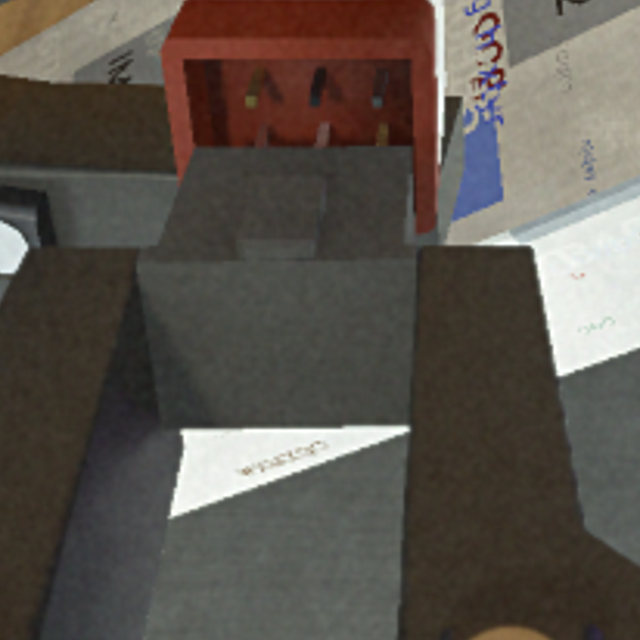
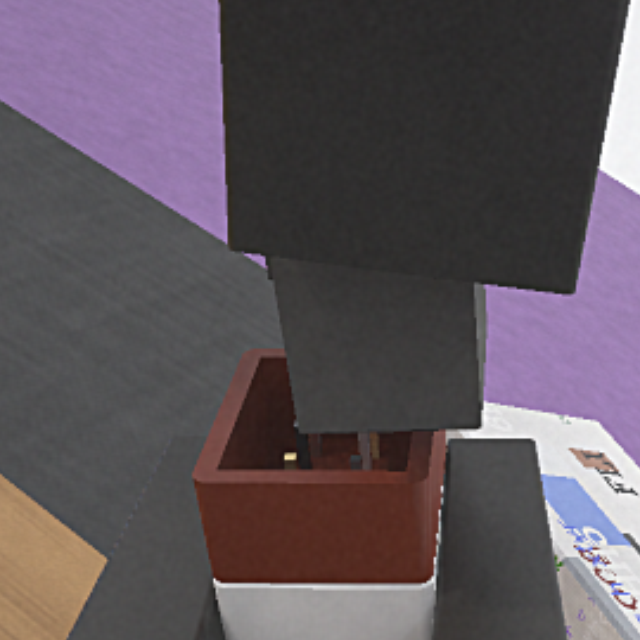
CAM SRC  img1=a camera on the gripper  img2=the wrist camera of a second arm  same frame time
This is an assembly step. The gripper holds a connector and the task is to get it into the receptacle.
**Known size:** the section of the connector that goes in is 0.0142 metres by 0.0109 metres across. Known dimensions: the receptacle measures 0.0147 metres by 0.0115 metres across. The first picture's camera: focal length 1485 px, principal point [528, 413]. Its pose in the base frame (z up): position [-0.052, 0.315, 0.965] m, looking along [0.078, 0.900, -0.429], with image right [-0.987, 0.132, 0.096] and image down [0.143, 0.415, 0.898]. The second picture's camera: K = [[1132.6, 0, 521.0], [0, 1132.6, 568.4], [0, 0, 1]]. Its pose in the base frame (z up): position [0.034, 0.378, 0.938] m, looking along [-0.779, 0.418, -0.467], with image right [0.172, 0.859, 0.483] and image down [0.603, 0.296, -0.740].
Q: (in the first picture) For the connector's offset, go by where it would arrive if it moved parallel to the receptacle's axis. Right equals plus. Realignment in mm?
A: -1 mm

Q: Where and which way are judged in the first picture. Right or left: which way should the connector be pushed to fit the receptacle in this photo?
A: It should be pushed to the left.

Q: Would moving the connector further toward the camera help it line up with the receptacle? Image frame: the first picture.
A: Yes

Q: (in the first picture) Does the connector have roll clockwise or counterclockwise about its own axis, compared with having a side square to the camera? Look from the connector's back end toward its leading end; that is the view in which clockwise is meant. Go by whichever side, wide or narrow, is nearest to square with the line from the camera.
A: Counterclockwise

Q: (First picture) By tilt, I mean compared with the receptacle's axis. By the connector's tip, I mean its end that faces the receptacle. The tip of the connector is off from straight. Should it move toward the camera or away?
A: toward

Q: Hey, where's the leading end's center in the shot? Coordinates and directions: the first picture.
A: [309, 220]

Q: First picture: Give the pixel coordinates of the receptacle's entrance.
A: [303, 140]

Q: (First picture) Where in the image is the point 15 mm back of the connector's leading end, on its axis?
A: [287, 333]

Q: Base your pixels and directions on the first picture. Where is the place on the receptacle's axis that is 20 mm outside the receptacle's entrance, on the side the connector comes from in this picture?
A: [267, 296]

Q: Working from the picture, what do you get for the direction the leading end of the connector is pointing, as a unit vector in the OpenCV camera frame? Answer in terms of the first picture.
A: [-0.04, -0.56, 0.83]

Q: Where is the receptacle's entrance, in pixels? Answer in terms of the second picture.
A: [327, 409]

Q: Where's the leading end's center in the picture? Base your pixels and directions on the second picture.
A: [400, 379]

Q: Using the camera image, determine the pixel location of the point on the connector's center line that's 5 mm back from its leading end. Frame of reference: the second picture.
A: [393, 306]

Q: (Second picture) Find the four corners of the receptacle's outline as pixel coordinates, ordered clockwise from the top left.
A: [260, 356], [423, 357], [406, 471], [216, 470]

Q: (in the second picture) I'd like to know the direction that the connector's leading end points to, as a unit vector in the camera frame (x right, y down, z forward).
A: [0.03, 0.80, 0.60]

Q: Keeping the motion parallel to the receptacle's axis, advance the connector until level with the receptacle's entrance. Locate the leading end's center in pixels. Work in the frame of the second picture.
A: [402, 408]

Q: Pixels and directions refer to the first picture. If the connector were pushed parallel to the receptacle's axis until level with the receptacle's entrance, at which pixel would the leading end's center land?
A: [312, 205]

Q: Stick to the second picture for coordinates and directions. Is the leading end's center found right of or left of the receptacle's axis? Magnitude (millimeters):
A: Right, 5 mm

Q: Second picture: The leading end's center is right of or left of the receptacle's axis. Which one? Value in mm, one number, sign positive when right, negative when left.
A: 5
